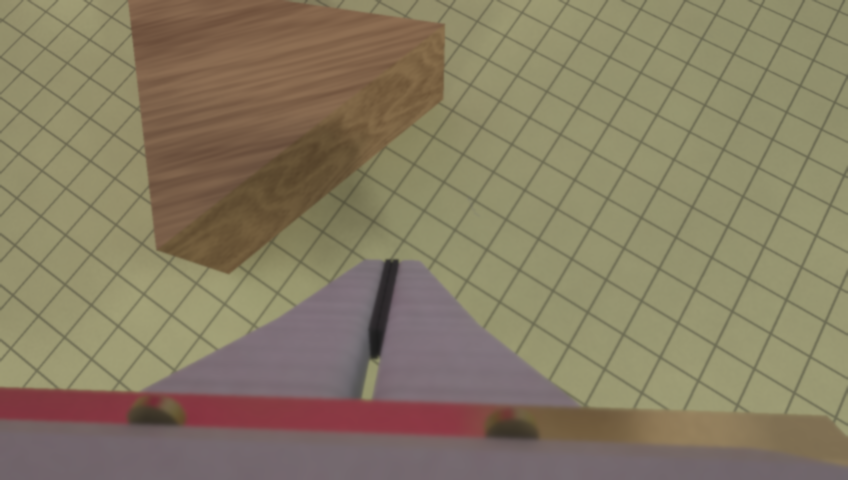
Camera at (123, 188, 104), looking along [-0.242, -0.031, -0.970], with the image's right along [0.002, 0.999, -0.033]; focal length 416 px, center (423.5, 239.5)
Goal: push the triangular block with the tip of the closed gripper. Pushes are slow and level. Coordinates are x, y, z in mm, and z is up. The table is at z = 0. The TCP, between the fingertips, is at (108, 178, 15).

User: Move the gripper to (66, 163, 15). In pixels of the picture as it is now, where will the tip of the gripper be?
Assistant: (330, 99)

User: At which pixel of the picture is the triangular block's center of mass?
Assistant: (269, 111)

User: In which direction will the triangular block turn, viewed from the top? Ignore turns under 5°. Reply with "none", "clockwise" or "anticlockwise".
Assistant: anticlockwise

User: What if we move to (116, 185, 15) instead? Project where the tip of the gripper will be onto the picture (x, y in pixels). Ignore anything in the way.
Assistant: (424, 309)

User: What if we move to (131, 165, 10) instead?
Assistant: (330, 382)

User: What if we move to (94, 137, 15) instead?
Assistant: (211, 208)
